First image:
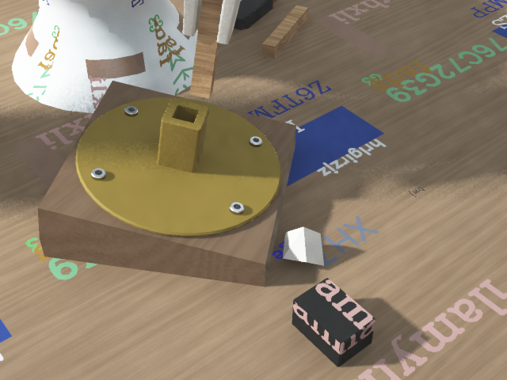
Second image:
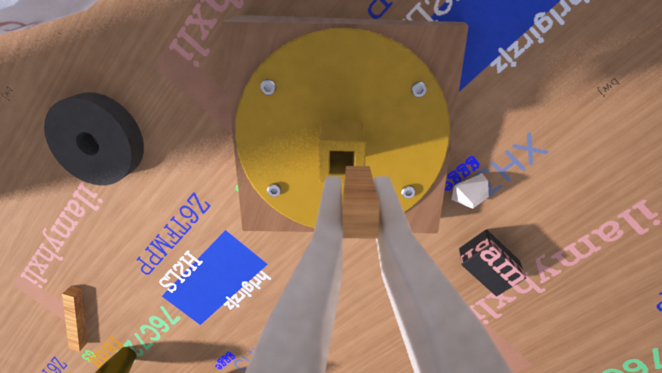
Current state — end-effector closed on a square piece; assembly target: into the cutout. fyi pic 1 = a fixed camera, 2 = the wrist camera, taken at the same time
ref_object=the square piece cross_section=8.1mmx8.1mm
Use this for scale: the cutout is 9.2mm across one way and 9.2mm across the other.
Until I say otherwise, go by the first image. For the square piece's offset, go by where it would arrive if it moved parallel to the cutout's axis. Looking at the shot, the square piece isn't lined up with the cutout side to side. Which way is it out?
Right

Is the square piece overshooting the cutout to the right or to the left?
right
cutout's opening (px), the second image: (341, 162)
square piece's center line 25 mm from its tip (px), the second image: (358, 193)
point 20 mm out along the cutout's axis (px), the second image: (342, 187)
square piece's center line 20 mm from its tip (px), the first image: (207, 46)
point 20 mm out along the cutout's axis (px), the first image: (190, 74)
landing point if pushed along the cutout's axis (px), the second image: (356, 163)

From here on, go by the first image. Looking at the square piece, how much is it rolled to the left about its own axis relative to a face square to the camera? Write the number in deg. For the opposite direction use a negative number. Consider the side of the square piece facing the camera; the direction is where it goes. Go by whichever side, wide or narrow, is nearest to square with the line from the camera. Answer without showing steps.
+7.7
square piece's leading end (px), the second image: (357, 177)

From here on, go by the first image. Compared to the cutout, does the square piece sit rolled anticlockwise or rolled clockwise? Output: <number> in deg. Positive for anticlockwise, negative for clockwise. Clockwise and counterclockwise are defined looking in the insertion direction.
+0.9
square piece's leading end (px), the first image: (201, 93)

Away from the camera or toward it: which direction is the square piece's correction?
Away from the camera.
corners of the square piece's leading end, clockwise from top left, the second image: (346, 165), (369, 166), (369, 189), (345, 189)
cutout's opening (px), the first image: (185, 113)
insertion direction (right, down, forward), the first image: [-0.16, 0.72, 0.68]

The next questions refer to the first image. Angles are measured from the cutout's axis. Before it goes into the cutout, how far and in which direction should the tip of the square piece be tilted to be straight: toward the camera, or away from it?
15.7° away from the camera

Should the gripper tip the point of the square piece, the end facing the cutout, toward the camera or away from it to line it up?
Away from it
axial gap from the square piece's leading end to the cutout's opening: 12.2 mm
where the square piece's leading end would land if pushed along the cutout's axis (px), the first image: (197, 116)

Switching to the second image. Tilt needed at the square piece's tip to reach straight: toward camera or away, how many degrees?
Toward, 15.7°

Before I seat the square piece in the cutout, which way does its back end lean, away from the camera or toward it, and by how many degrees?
Toward the camera, by 15.7 degrees.

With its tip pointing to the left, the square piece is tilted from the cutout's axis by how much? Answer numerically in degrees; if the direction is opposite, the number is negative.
-1.0
